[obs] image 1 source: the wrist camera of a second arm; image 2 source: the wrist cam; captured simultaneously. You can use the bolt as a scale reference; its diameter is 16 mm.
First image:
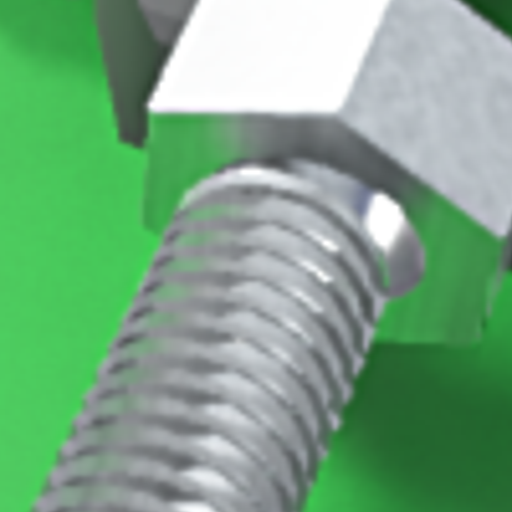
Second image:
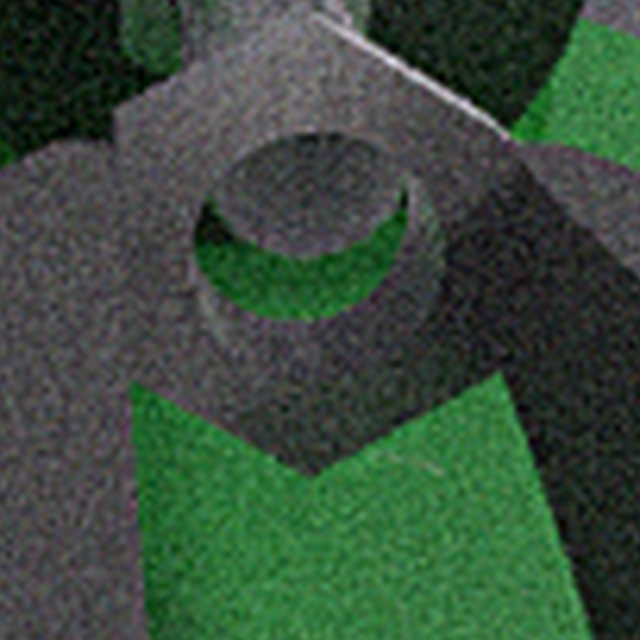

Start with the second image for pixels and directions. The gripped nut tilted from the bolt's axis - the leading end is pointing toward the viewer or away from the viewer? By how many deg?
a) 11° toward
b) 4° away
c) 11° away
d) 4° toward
c

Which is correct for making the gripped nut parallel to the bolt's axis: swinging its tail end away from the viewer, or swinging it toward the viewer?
away
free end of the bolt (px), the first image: (283, 250)
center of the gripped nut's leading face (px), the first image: (314, 231)
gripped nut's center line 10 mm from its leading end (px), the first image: (363, 121)
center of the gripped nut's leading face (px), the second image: (297, 211)
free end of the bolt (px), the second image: (308, 165)
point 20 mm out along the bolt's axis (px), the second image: (347, 285)
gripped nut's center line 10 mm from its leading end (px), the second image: (311, 245)
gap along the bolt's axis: 4.2 mm
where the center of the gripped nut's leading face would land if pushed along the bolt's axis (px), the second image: (290, 188)
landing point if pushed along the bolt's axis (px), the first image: (296, 273)

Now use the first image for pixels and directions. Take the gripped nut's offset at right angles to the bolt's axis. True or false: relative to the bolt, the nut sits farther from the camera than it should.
True

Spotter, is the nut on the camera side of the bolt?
No
